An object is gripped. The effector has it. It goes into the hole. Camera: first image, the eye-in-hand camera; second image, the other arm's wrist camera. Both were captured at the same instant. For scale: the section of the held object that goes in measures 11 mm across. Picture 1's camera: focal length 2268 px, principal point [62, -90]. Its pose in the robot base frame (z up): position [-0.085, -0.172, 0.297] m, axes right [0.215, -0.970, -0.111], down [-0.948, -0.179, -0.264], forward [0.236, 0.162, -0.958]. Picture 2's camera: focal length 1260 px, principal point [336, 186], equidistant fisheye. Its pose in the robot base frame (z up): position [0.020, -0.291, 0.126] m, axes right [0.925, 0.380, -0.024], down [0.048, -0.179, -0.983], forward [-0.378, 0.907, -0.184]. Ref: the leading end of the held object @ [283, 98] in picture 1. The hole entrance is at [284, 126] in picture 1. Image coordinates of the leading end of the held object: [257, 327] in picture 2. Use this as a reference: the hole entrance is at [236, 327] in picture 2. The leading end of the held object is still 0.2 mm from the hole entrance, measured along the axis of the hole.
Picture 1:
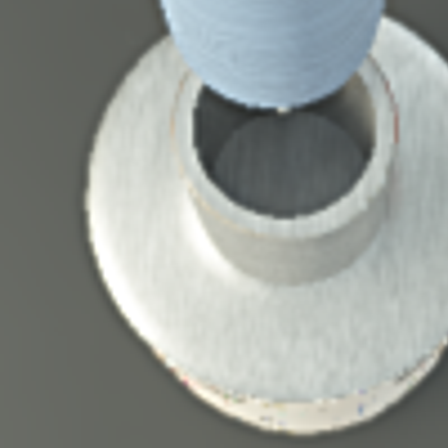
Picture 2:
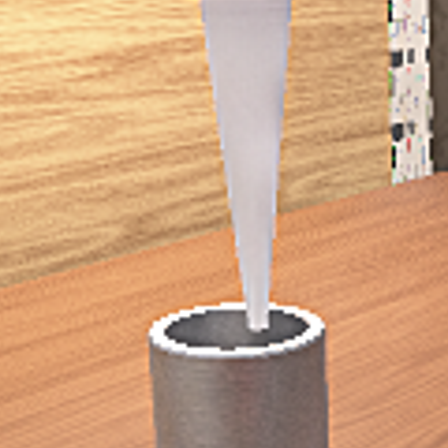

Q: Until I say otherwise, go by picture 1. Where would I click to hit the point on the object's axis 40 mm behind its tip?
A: [274, 5]

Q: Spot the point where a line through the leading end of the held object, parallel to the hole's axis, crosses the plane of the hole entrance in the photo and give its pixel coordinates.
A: [283, 98]

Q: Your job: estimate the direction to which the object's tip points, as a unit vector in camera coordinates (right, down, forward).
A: [0.11, 0.26, 0.96]

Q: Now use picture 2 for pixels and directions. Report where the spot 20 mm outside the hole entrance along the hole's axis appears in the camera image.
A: [229, 165]

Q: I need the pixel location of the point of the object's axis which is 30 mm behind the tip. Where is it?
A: [248, 79]

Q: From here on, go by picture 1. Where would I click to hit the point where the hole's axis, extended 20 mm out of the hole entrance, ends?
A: [280, 86]

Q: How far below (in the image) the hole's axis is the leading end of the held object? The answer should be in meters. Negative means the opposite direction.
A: -0.0027

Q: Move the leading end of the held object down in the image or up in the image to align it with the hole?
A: down

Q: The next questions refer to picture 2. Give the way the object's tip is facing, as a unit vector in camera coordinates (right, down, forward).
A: [0.02, 0.98, 0.18]

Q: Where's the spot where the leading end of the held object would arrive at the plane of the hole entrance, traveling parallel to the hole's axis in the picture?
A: [257, 328]
